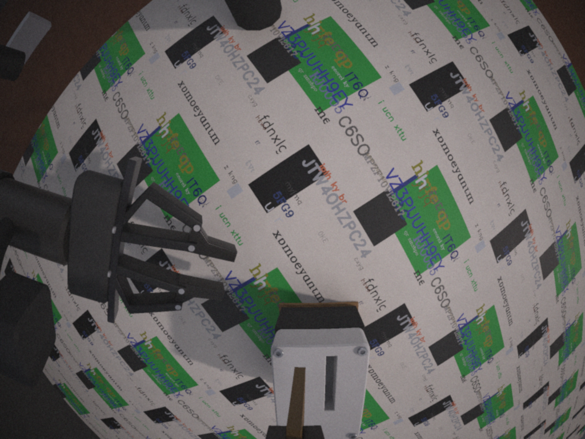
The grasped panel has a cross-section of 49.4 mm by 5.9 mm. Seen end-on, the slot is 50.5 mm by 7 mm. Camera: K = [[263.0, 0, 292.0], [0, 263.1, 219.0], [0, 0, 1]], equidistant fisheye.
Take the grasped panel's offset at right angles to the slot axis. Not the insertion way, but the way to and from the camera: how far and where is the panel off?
12.4 mm too close to the camera
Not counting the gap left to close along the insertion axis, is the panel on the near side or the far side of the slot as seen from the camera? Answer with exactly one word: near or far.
near
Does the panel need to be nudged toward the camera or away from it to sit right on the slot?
Away from it
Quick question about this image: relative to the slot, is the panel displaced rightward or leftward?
It's displaced leftward.
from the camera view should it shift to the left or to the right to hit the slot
to the right
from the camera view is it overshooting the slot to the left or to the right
to the left
